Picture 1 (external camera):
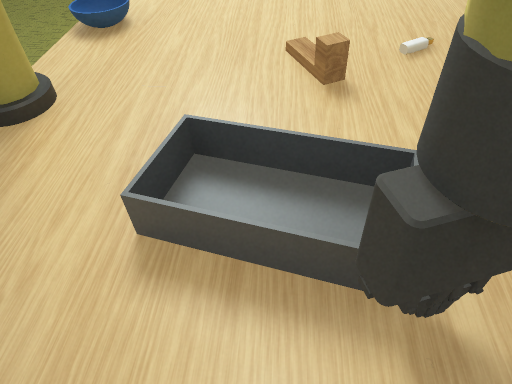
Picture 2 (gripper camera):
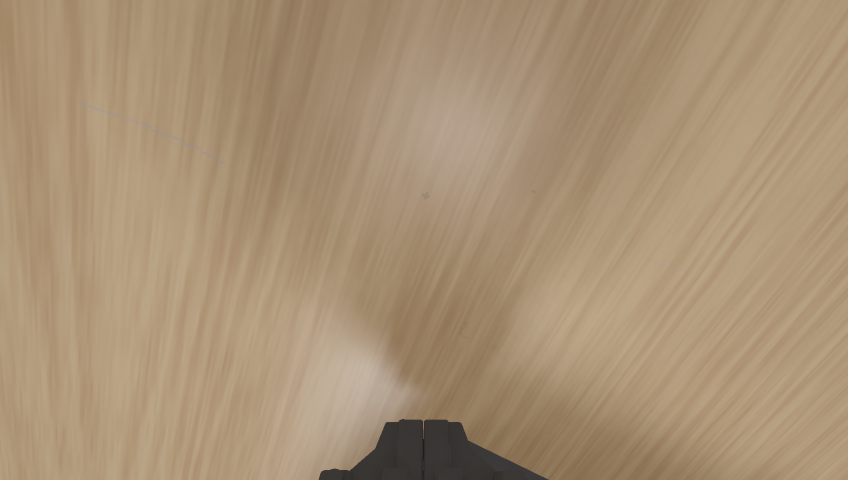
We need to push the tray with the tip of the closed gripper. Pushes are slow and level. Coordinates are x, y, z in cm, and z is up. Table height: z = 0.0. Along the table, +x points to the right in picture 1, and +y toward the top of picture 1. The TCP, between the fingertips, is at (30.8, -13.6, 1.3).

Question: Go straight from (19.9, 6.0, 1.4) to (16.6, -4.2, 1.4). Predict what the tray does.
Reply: It slides, and turns counterclockwise by about 35° (seen from above).
